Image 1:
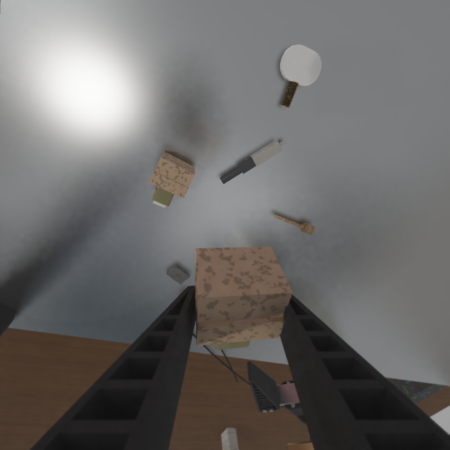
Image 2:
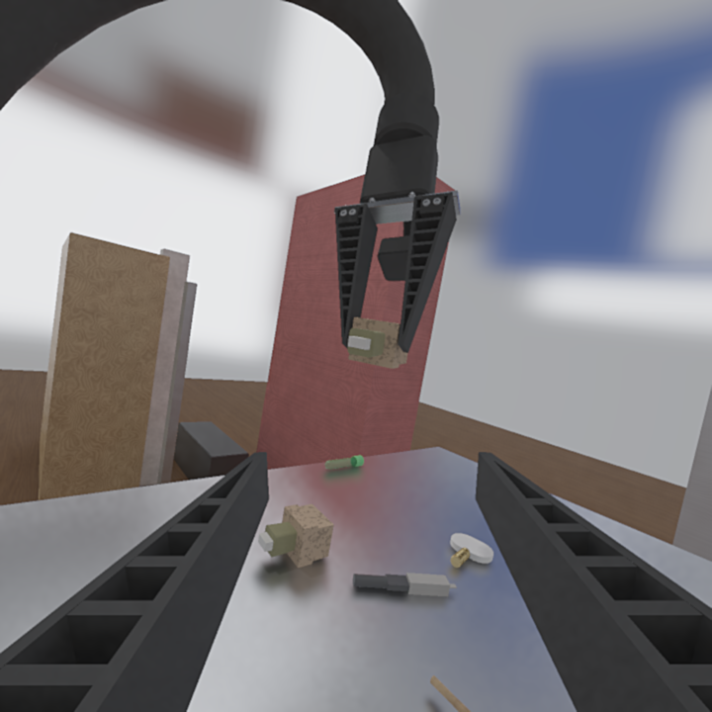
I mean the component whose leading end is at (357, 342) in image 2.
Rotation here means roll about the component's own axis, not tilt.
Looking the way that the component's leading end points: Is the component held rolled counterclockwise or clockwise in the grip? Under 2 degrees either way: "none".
counterclockwise
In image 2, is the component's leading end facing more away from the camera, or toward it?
toward
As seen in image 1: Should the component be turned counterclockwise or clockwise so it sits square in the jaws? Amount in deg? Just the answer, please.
clockwise, 8.3 degrees
